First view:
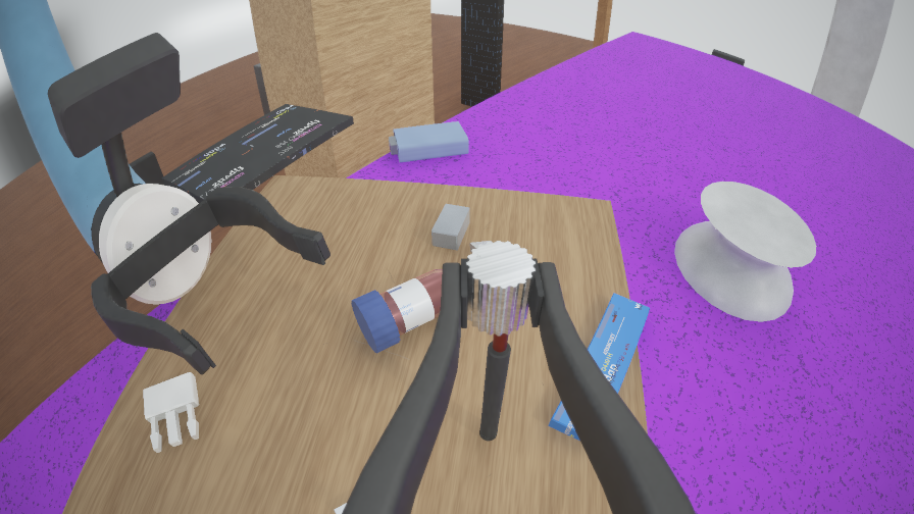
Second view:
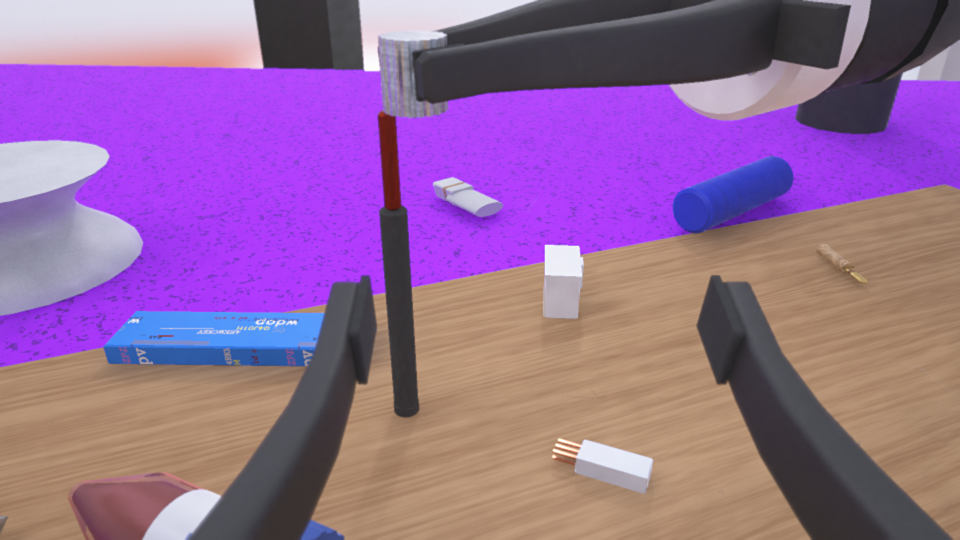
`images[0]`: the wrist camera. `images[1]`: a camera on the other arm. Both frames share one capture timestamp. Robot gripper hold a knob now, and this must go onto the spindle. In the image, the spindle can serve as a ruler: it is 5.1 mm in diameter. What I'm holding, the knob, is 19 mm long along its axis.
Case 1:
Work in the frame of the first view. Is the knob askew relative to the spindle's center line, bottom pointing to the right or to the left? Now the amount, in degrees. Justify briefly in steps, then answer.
Bottom at [496, 311]
10 mm back along its center line: [498, 287]
If it were straight, that would be at [498, 287]
The difference has a component of 0.0 px to the left
At about 3.68 px/mm, that's 0.0 / 3.68 = 0.0 mm
Its upper end leans asin(0.0 / 10) = 0° that way
=> 0°

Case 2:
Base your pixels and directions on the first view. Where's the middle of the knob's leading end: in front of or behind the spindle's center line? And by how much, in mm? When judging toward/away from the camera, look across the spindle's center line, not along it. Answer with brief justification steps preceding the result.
The first view: bottom at [496, 311], spindle at [505, 292]
The second view: bottom at [415, 109], spindle at [386, 110]
Let g be the gap along the axis, d the offset away from the first view's camera, and s the offset to the right in the first view
s ≈ -2.1 mm
In the first view it looks -5.6 mm out along the axis: 0.68 g + 0.73 d + 0.01 s = -5.6
In the second view it looks 0.1 mm out along the axis: 0.97 g - 0.06 d + 0.24 s = 0.1
Solving: g = 0.1 mm, d = -7.8 mm
=> In front, 7.8 mm

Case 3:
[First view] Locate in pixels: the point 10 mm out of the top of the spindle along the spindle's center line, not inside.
[508, 269]

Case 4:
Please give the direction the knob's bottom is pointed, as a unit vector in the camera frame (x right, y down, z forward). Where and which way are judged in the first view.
[0.00, 0.74, 0.67]

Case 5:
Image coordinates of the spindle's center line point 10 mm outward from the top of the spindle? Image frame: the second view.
[383, 73]

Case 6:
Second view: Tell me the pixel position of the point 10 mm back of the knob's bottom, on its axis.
[414, 71]

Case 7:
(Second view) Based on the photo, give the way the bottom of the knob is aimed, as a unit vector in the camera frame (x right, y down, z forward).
[0.00, 0.89, 0.46]

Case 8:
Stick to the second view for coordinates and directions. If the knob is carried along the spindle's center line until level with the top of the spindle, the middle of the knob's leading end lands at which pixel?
[415, 109]

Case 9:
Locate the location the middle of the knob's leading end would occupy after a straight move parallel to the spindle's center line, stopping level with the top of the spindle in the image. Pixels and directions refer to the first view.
[496, 311]

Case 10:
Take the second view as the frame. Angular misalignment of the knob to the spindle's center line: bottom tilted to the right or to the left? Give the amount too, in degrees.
0°
